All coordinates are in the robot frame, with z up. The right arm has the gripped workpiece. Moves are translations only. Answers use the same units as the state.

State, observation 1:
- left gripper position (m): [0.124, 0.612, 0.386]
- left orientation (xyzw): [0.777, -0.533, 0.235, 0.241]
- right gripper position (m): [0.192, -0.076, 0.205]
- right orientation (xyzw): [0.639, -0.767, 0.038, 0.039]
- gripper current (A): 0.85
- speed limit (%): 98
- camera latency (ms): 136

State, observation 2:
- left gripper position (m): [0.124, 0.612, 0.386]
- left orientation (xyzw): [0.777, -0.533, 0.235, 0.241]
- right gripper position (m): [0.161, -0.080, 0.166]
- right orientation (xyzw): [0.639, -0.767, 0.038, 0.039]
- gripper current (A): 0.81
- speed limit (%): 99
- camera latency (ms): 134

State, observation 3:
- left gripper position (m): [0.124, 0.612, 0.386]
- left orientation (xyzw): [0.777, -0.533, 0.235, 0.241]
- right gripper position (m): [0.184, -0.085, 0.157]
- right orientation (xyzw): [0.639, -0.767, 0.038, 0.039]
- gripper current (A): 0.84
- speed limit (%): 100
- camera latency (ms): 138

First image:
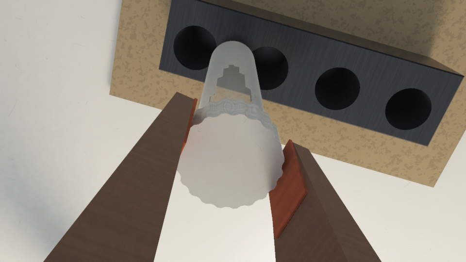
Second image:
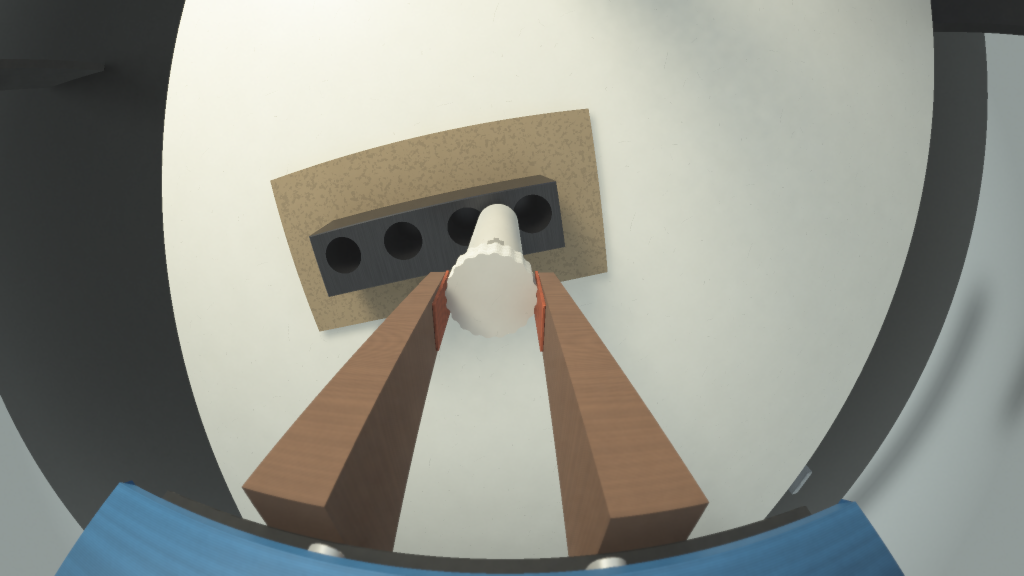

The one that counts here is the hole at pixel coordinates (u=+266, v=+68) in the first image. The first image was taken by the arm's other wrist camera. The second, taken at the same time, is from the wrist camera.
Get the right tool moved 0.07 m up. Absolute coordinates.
[0.184, -0.085, 0.227]
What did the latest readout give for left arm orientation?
[0.777, -0.533, 0.235, 0.241]
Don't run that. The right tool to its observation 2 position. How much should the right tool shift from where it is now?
[-0.023, 0.005, 0.009]
